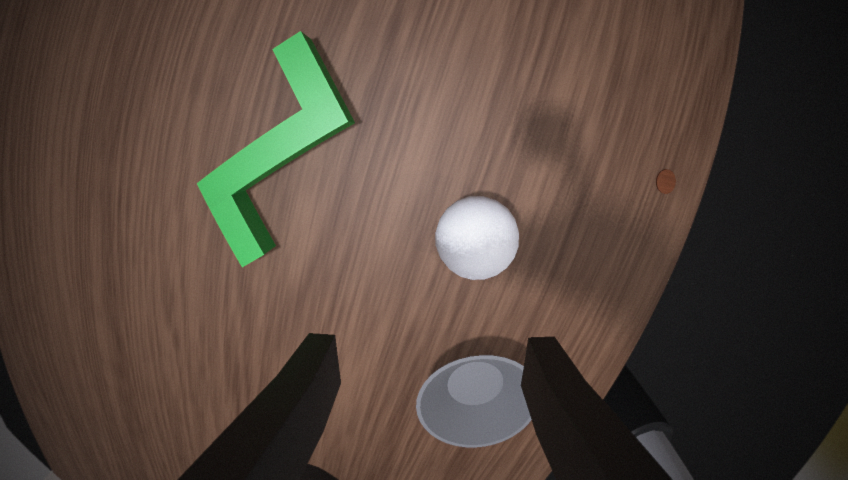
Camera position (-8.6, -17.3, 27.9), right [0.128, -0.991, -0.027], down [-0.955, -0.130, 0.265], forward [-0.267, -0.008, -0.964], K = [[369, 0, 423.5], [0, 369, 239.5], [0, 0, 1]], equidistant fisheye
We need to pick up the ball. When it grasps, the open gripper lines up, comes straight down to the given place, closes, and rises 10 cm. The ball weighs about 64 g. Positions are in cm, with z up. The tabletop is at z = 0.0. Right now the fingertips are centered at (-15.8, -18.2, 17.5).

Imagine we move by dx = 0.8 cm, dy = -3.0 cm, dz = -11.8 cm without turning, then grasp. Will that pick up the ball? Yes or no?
No
